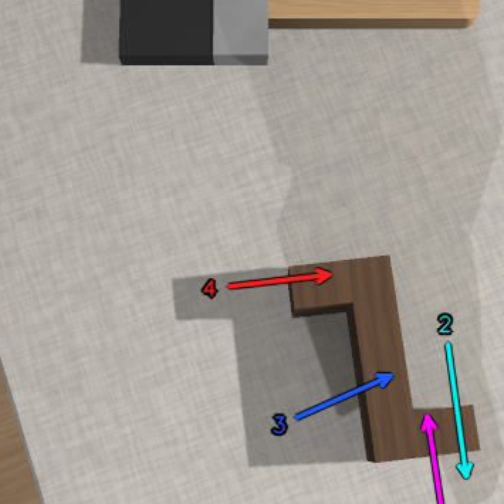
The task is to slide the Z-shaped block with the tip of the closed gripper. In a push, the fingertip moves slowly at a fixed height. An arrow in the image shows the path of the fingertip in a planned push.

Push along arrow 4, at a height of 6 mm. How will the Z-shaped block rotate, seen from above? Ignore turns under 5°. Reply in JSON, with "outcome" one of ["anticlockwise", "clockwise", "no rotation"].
{"outcome": "clockwise"}
